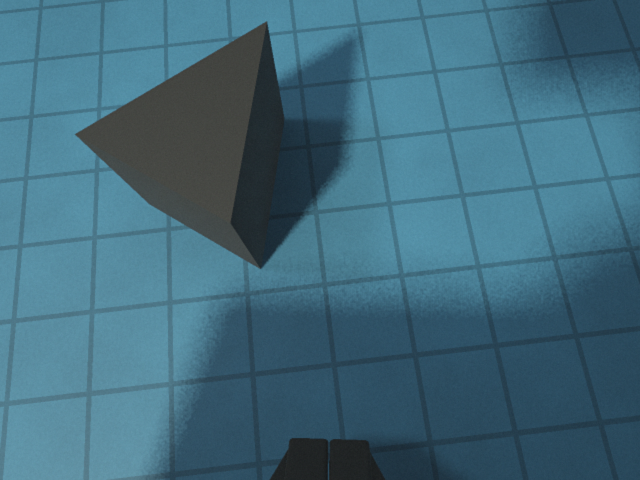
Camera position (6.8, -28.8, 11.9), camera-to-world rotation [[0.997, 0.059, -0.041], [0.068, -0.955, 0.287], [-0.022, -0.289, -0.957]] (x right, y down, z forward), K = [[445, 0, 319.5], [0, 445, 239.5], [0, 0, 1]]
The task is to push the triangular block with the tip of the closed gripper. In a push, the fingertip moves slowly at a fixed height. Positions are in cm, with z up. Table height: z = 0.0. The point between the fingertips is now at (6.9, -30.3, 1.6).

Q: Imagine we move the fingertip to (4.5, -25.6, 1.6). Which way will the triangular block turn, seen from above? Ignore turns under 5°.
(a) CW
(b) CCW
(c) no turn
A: c

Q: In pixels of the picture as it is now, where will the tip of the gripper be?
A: (243, 234)

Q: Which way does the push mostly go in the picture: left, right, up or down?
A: up

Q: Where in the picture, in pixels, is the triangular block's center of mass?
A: (215, 164)
